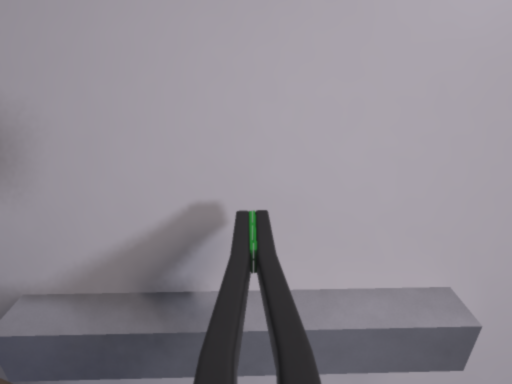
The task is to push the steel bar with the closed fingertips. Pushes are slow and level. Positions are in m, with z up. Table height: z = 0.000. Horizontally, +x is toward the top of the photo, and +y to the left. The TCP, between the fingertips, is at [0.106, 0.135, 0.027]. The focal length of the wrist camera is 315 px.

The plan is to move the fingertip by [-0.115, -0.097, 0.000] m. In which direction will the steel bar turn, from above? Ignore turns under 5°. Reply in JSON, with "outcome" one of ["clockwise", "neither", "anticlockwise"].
{"outcome": "clockwise"}

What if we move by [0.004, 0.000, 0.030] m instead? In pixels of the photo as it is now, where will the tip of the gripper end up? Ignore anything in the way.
[253, 254]

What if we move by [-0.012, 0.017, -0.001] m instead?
[218, 243]

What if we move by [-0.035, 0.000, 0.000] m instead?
[252, 280]

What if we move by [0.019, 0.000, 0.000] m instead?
[252, 185]

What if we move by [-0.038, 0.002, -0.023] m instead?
[248, 258]
